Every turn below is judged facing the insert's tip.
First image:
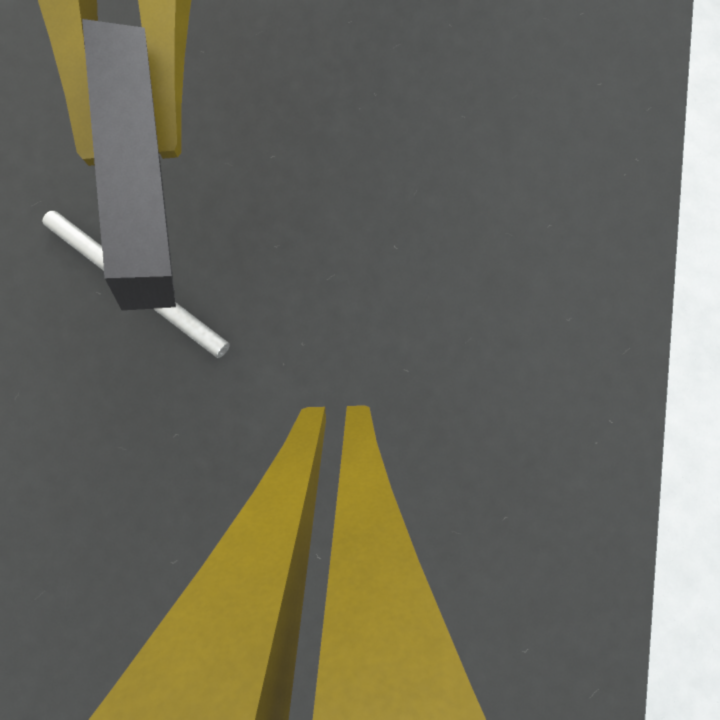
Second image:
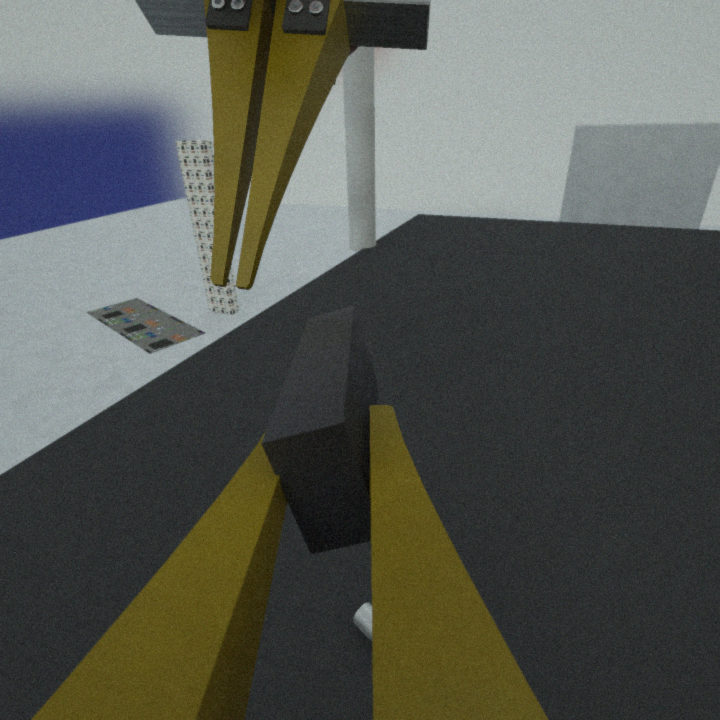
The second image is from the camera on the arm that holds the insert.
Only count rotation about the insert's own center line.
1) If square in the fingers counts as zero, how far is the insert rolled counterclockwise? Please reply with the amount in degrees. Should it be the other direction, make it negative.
-14
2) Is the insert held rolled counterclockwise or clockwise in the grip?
clockwise
